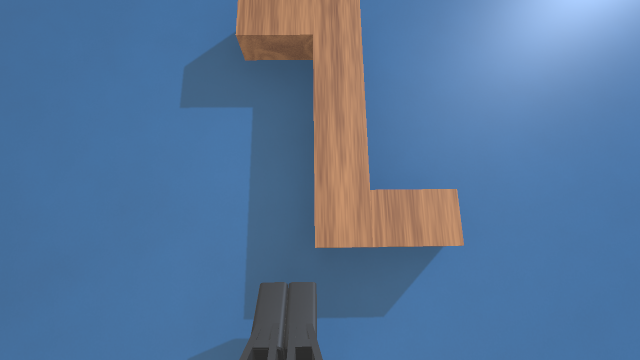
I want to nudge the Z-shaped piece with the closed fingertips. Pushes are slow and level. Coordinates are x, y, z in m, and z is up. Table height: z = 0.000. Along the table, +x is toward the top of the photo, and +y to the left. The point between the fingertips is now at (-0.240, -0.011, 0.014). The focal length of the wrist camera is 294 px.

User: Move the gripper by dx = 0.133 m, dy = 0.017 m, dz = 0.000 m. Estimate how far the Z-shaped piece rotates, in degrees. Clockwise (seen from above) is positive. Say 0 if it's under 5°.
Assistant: 7

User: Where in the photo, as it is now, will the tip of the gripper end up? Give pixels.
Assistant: (259, 2)

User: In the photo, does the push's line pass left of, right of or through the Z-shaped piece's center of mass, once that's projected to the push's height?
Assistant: Left of it
